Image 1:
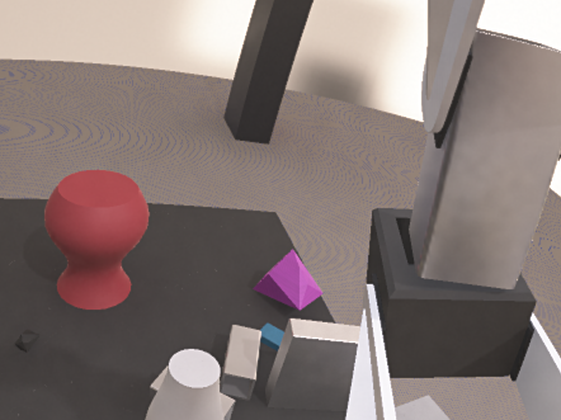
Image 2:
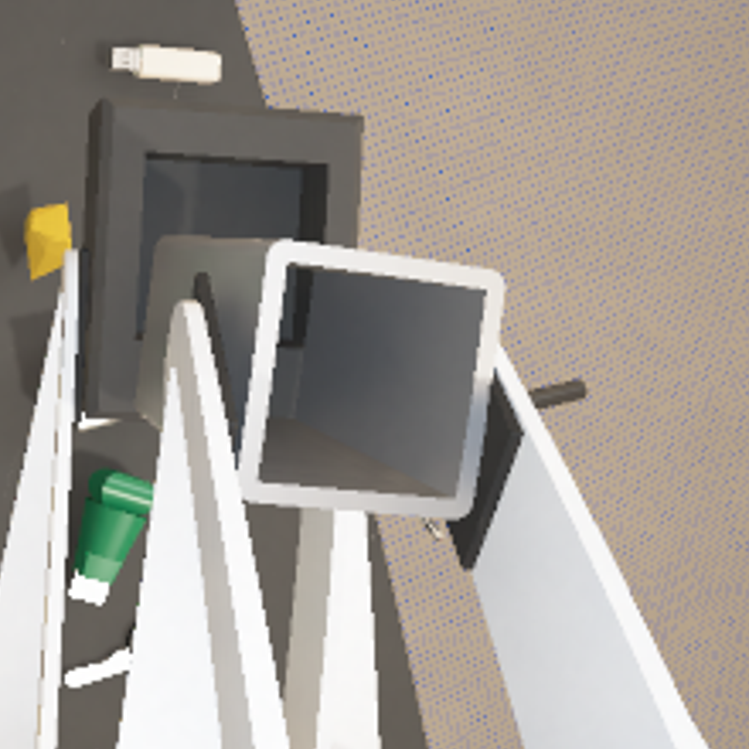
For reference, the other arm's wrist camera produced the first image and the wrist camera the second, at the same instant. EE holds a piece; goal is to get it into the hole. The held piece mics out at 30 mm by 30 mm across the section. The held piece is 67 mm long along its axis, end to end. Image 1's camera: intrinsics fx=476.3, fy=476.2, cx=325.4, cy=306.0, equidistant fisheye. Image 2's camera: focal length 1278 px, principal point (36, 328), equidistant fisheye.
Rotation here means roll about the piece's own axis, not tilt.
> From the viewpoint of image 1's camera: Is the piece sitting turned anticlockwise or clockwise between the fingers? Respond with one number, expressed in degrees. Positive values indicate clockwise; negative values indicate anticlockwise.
4
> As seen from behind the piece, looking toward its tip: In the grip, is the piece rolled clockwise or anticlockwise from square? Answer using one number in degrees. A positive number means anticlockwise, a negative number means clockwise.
-4
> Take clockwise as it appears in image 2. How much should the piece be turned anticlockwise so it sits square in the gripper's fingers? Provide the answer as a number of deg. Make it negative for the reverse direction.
4
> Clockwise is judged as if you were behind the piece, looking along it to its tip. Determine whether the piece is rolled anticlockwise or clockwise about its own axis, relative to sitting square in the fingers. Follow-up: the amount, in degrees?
4° clockwise
